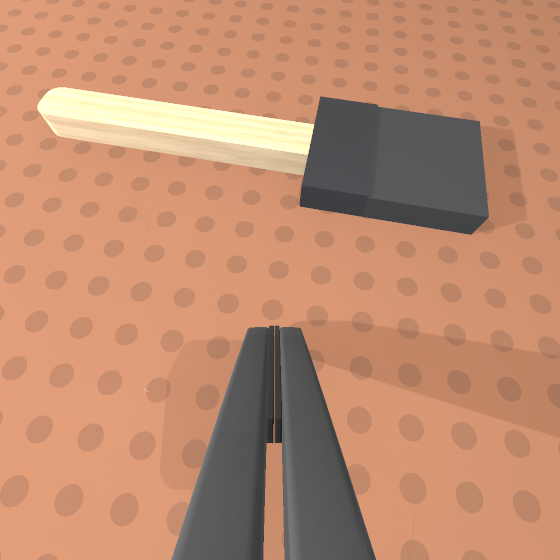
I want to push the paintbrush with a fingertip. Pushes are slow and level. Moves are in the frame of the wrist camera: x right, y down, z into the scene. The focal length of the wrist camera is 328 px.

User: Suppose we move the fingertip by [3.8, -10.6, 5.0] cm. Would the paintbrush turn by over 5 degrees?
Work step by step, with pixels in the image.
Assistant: The push goes from [274, 335] to [355, 99].
In the image, it goes mostly up.
The center of mass is at [304, 149].
The push's line passes right of the center of mass.
Pushing up, right of the center of mass, turns it counterclockwise.
Answer: Yes

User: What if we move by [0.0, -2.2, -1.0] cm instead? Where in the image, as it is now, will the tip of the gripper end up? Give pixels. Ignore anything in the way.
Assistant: [273, 267]
